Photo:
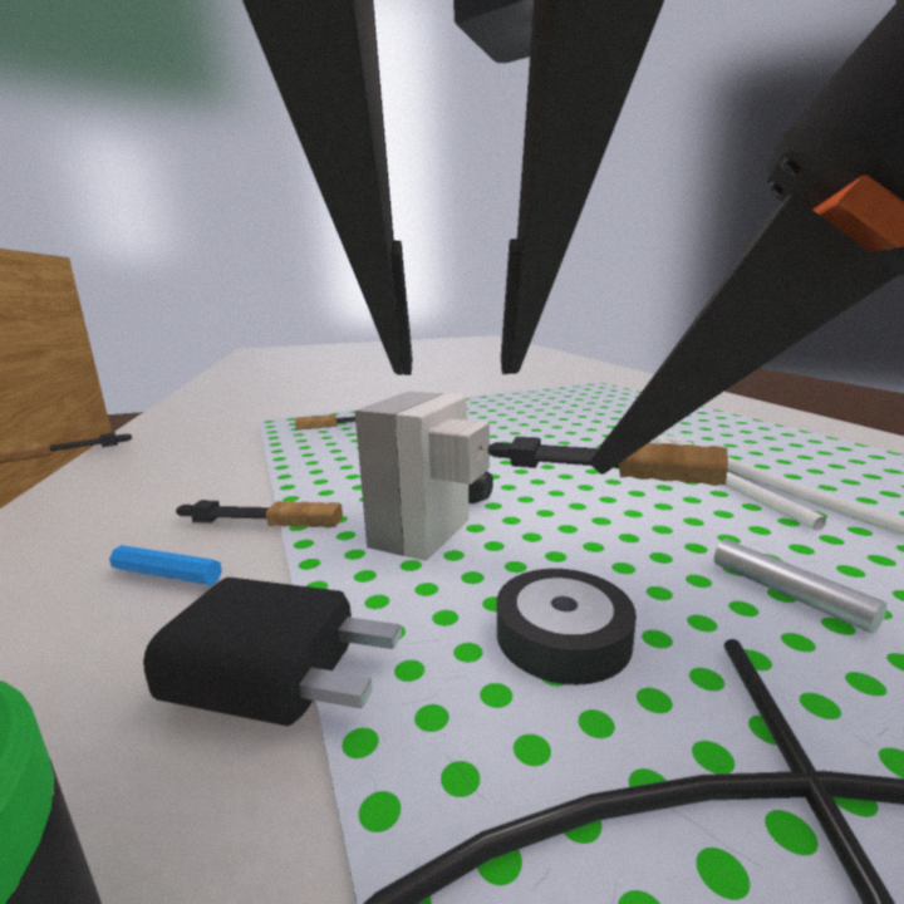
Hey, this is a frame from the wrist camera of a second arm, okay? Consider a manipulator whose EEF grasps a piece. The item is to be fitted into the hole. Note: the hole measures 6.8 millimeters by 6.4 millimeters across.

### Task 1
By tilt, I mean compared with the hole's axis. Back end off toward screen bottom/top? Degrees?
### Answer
Toward screen top, 3°
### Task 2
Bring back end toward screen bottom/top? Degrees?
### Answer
Toward screen bottom, 3°
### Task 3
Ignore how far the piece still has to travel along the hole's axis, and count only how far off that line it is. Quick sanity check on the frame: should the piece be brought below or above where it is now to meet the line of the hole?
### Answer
Below
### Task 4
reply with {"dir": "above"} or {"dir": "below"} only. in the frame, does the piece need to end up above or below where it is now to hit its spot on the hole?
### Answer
{"dir": "below"}
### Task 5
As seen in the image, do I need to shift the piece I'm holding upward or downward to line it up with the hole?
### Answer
downward
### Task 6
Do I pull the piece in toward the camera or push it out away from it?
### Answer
Pull it in toward the camera, 2.2 mm.
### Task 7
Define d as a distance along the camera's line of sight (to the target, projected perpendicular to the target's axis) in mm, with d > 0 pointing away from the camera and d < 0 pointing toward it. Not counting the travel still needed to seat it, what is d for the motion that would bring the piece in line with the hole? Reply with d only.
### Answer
-2.2
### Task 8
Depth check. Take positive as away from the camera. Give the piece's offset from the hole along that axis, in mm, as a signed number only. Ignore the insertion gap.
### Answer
+2.2
